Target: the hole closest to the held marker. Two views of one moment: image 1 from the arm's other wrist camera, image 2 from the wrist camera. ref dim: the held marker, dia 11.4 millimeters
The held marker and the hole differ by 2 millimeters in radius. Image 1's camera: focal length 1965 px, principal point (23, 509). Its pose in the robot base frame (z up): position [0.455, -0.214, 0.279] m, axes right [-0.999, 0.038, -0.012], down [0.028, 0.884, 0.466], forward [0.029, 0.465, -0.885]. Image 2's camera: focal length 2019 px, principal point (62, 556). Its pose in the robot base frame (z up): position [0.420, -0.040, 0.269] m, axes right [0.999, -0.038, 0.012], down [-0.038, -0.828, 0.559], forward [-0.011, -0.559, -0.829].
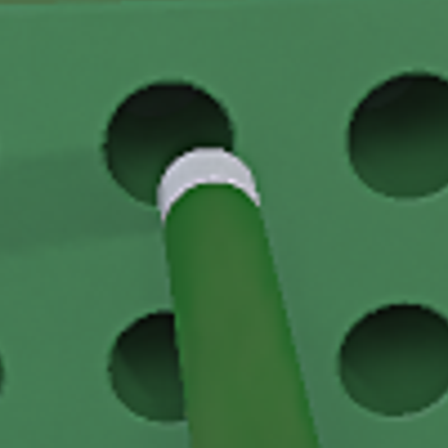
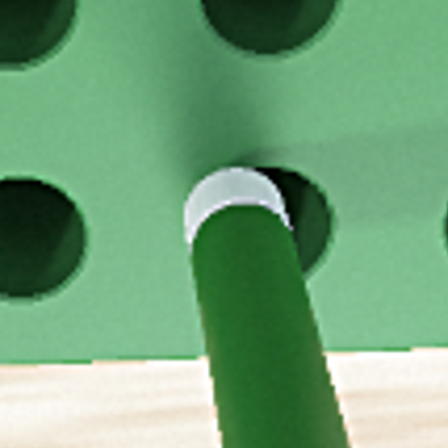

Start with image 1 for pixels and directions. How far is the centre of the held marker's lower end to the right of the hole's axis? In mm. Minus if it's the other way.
+3.4
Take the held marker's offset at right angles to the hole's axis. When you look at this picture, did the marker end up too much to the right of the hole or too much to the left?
right
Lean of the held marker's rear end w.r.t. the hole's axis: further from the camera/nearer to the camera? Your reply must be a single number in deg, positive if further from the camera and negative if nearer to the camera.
+3
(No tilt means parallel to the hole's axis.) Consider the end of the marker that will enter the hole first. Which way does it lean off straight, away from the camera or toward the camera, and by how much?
Toward the camera, 3°
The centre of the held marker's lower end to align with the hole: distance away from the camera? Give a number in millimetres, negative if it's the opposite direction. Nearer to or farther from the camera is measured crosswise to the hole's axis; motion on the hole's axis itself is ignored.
-5.1
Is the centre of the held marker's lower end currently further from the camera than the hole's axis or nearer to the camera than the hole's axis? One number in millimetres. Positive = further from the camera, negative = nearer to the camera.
+5.1
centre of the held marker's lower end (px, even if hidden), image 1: (206, 192)
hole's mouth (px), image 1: (168, 147)
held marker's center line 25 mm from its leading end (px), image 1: (222, 276)
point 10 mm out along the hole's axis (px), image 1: (173, 173)
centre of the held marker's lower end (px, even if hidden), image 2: (233, 212)
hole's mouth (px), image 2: (266, 230)
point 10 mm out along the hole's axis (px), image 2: (274, 267)
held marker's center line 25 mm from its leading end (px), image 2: (253, 302)
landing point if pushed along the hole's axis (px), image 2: (230, 197)
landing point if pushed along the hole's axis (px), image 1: (204, 181)
